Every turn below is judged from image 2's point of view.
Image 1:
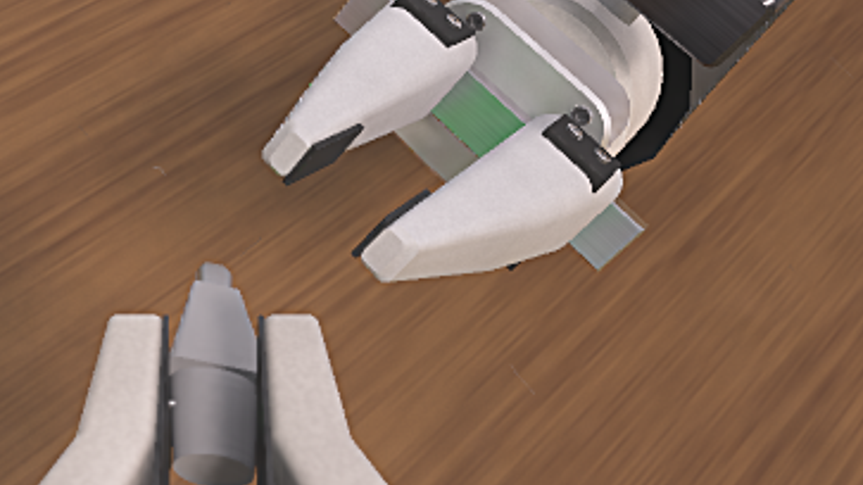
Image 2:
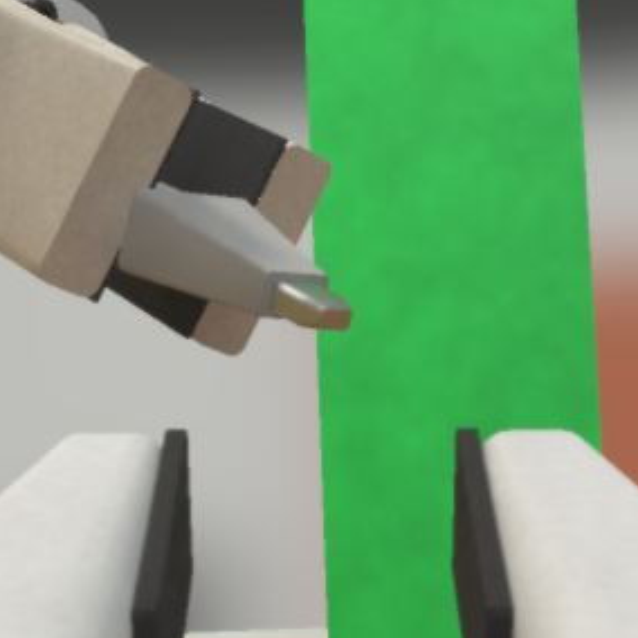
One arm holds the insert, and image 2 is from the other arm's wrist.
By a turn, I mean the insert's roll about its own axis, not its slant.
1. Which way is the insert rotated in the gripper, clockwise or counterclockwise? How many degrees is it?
Counterclockwise, 15.5°

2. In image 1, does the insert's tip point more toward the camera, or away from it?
Away

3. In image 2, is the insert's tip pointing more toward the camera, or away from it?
Toward
